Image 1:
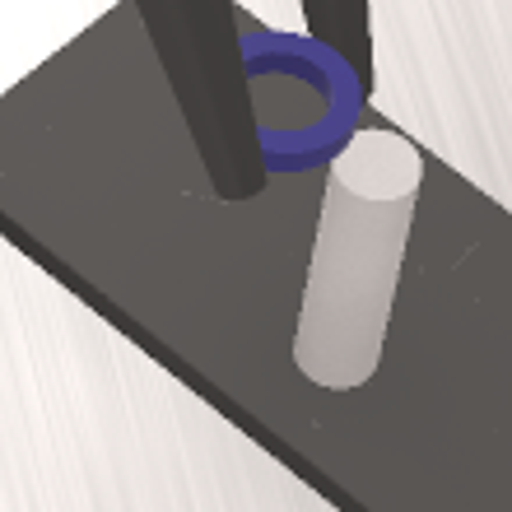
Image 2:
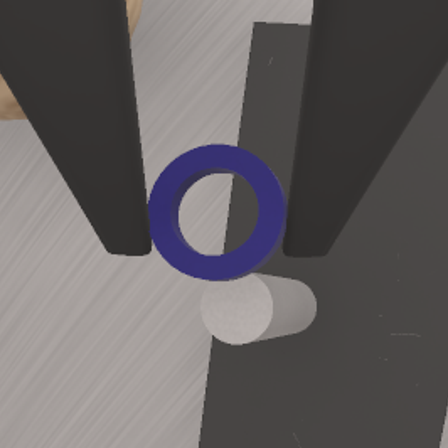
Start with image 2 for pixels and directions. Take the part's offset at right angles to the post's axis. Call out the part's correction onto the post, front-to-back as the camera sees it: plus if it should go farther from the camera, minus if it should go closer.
-5.5 mm
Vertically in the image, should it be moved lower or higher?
Lower
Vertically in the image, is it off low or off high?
High
